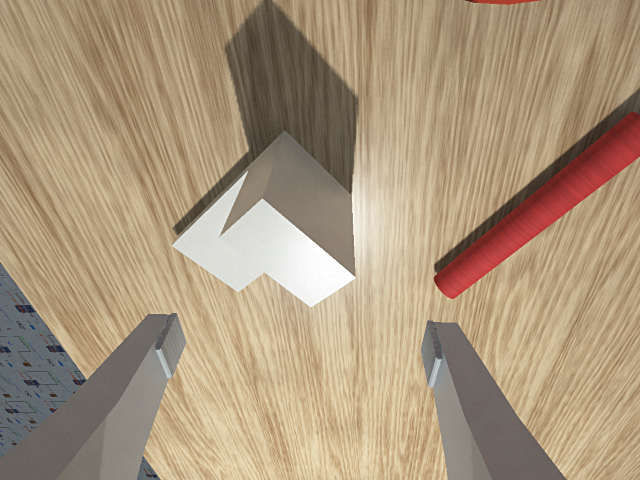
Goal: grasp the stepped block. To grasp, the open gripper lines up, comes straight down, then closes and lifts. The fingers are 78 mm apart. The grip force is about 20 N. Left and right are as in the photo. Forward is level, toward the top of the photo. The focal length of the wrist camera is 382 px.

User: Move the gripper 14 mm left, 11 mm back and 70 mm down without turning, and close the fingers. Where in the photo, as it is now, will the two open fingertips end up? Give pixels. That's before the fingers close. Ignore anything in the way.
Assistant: (206, 231) and (364, 234)

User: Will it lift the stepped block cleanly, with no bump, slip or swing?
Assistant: Yes.

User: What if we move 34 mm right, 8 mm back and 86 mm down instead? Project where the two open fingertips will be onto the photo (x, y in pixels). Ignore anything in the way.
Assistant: (306, 211) and (459, 214)

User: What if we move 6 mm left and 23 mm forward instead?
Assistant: (146, 273) and (416, 280)

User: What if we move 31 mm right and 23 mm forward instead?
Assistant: (269, 278) and (546, 285)
